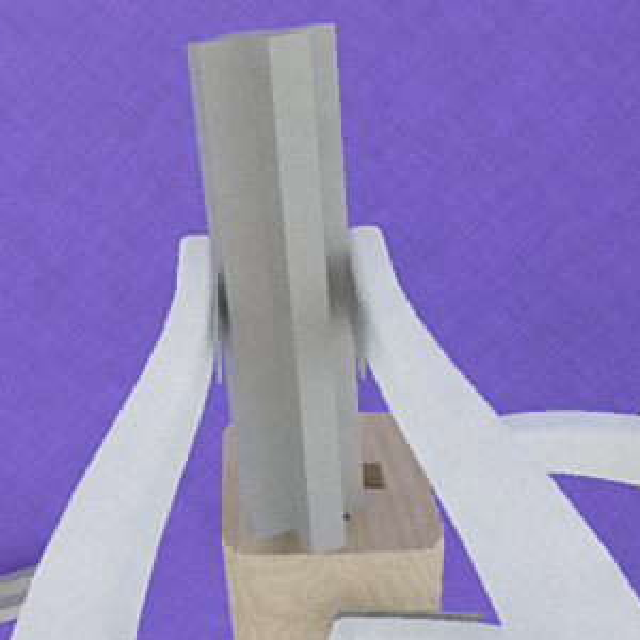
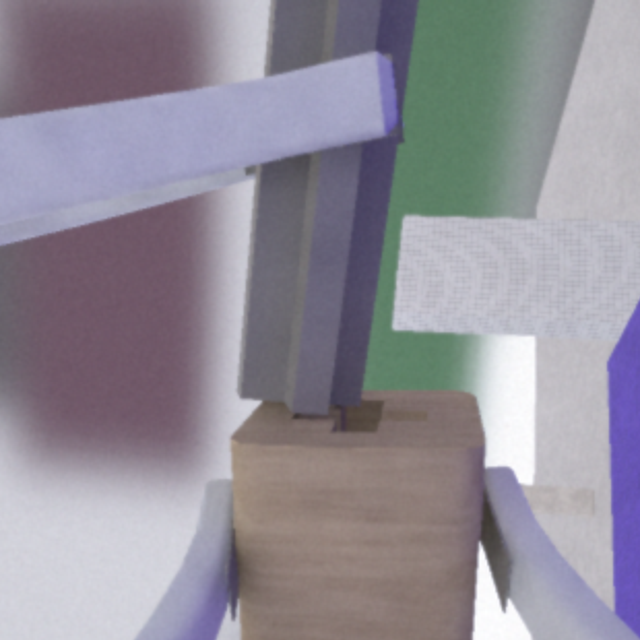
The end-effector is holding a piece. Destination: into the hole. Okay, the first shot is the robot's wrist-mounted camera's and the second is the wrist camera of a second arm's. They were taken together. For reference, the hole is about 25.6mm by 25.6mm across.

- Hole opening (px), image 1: (324, 477)
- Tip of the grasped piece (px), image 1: (303, 514)
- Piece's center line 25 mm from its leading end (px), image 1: (294, 410)
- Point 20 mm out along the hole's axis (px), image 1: (321, 405)
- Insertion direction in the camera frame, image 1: [0.12, 0.89, 0.44]
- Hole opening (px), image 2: (359, 414)
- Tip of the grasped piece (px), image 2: (297, 398)
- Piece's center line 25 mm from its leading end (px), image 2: (312, 271)
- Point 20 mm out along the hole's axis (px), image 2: (360, 309)
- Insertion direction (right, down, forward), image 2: [0.04, 0.94, 0.34]
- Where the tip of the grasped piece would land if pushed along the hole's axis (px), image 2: (298, 407)
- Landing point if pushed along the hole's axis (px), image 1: (304, 521)
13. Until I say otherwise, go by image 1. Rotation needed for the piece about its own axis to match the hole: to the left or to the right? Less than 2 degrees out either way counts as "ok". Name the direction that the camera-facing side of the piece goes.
Left
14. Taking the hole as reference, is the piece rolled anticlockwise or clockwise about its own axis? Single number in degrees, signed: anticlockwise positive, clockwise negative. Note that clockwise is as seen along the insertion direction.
+20
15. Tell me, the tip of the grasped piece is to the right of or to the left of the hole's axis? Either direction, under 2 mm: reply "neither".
Left
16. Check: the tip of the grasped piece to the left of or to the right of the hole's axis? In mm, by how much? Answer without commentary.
5 mm left
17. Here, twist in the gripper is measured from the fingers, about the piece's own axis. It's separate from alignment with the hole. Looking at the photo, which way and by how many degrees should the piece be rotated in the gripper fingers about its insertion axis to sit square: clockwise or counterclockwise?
clockwise, 20°
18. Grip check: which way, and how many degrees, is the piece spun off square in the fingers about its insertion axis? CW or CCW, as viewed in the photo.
CCW 20°
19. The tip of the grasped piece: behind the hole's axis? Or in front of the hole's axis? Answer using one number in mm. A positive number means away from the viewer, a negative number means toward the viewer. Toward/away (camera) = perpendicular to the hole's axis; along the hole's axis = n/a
-13
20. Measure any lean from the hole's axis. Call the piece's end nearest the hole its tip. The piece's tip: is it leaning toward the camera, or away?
toward
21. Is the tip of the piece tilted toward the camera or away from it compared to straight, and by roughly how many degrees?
Toward the camera, 7°
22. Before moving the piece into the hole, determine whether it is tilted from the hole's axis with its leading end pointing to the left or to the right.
Right
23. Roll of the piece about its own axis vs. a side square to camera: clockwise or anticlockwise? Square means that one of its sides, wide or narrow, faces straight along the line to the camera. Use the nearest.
Anticlockwise
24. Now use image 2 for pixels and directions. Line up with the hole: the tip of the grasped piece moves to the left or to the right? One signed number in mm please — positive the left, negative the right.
-12
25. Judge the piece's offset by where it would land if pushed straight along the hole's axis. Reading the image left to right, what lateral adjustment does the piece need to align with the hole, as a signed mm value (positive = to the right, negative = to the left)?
+12 mm
